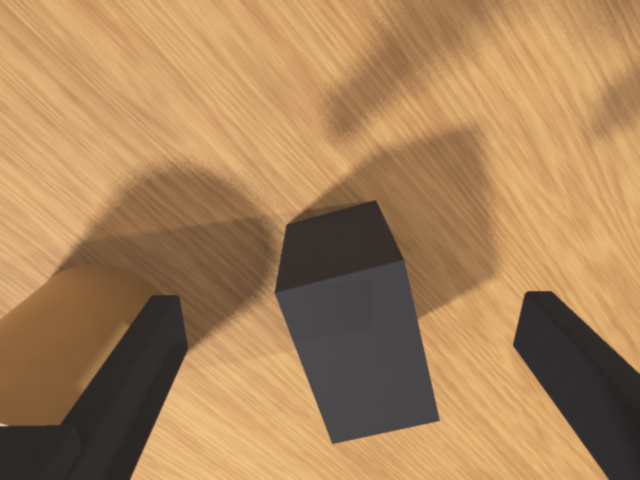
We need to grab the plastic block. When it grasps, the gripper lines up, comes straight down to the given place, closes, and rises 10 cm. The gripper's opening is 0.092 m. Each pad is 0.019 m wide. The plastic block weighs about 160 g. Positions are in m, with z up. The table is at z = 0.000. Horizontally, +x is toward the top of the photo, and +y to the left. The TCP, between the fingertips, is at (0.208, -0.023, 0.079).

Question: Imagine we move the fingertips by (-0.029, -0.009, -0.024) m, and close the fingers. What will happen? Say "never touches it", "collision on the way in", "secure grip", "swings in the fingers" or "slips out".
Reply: secure grip
